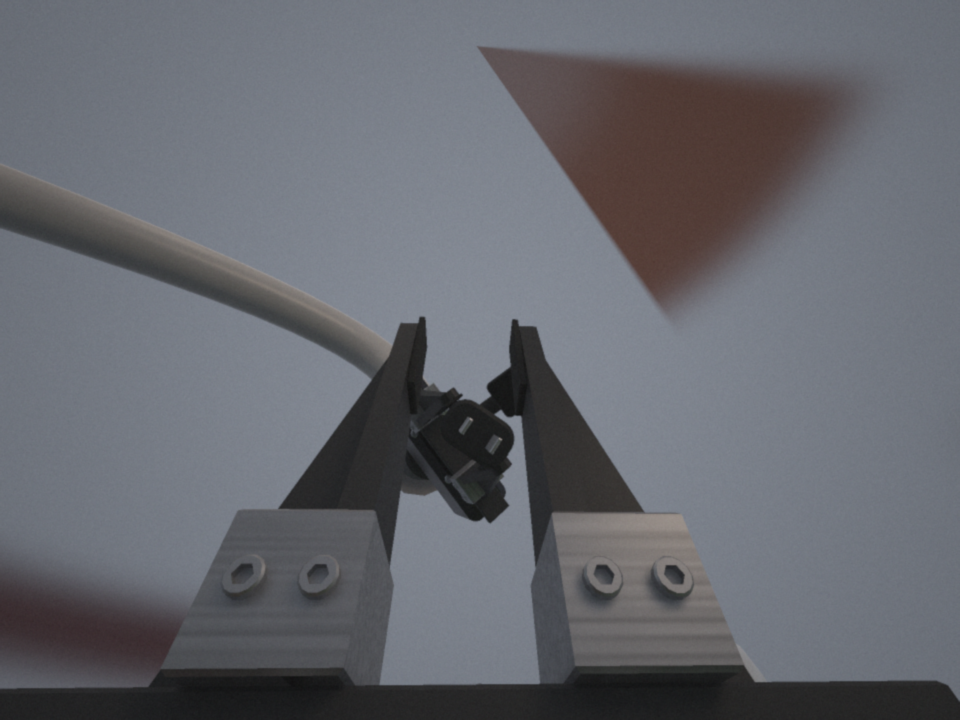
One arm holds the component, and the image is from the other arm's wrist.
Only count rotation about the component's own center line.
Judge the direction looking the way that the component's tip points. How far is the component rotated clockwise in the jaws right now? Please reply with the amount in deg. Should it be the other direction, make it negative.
19
